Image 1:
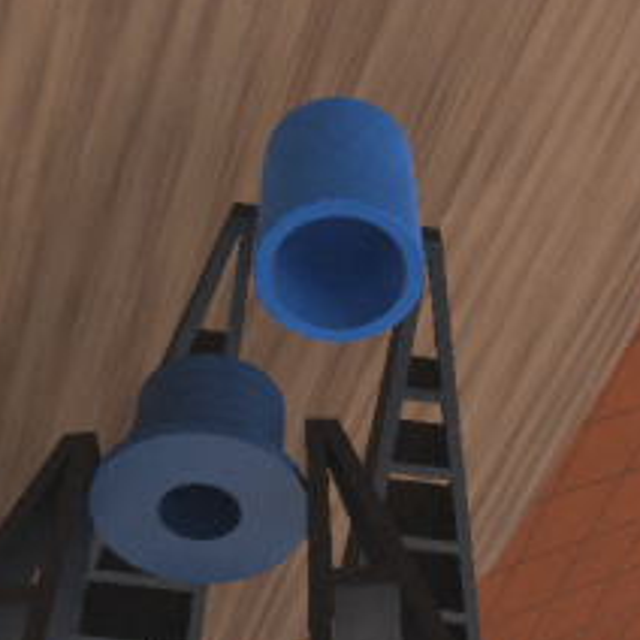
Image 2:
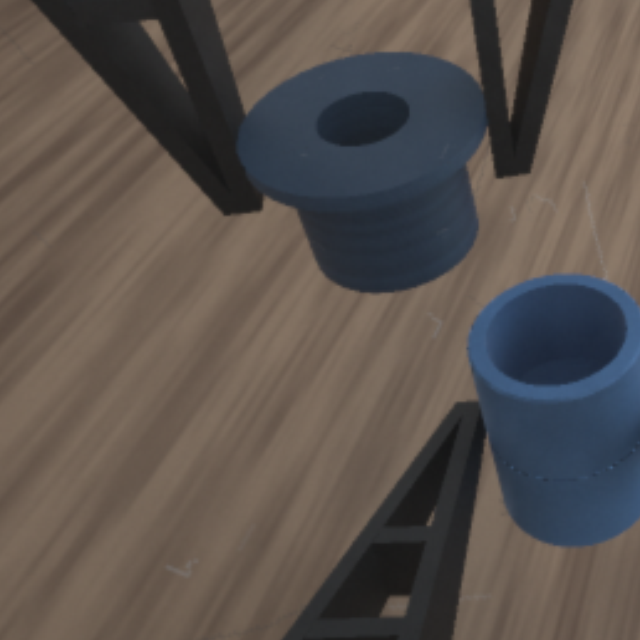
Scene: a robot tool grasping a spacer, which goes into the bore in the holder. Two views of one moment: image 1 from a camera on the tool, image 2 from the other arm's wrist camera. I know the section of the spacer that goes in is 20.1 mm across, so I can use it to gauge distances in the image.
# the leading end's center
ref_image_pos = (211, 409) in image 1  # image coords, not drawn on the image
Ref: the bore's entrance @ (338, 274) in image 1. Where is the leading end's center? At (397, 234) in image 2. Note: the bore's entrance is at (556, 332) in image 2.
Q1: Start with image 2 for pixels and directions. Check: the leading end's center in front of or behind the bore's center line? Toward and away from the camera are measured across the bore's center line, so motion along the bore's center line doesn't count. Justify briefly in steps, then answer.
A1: Image 2: leading end at (397, 234), bore at (556, 332)
Image 1: leading end at (211, 409), bore at (338, 274)
Let g be the gap along the axis, d the offset away from image 2's camera, and s the offset to the right in image 2
s ≈ -17.7 mm
In image 2 it looks 15.3 mm out along the axis: 0.71 g + 0.7 d + 0.06 s = 15.3
In image 1 it looks 18.2 mm out along the axis: 0.56 g - 0.83 d - 0.1 s = 18.2
Solving: g = 25.6 mm, d = -2.6 mm
Final answer: in front

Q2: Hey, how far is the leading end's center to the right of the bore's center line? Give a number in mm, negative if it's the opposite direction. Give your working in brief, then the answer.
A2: Leading end at (397, 234), bore at (556, 332)
Gap along the axis ≈ 25.7 mm
Pushed straight in, it lands at (437, 374)
Its miss has a component of 125.4 px to the left
Scale that way ≈ 7.1 px/mm
Offset = 125.4 / 7.1 = 17.7 mm
Final answer: -17.7
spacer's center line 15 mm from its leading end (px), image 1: (201, 494)
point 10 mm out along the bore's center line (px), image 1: (338, 313)
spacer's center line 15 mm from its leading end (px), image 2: (369, 138)
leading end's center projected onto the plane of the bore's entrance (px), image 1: (226, 300)
